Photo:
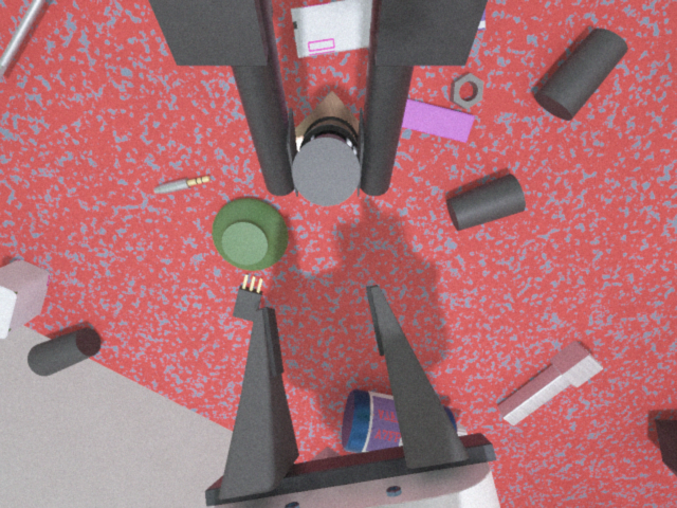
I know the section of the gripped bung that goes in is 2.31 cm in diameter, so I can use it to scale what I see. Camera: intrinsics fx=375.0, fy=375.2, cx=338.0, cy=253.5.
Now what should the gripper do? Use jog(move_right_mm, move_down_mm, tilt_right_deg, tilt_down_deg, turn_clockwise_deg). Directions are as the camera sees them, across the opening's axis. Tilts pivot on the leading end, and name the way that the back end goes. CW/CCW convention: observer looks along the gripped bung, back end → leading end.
jog(0.0, 0.2, 0, 0, 0)
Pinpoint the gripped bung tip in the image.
[328, 158]
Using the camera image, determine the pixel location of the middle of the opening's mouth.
[329, 156]
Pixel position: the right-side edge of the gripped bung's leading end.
[351, 158]
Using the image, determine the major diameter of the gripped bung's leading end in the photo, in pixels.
47 px
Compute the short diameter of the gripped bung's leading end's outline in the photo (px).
46 px
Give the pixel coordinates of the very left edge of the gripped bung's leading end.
[305, 158]
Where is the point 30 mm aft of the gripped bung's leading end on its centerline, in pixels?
[326, 168]
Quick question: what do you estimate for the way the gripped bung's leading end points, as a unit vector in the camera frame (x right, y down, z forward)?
[0.00, -0.37, 0.93]
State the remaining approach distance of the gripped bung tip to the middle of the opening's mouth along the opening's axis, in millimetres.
Unclear when looking along the axis: roughly 0 to 14 mm. A look from the side would help.
